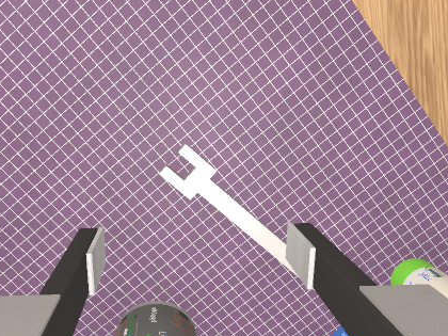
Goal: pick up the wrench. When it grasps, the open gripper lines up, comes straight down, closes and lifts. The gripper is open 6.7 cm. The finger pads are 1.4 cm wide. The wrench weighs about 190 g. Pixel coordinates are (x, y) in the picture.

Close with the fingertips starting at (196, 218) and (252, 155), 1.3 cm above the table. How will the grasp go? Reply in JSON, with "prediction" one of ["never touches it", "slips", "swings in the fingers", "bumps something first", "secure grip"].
{"prediction": "never touches it"}
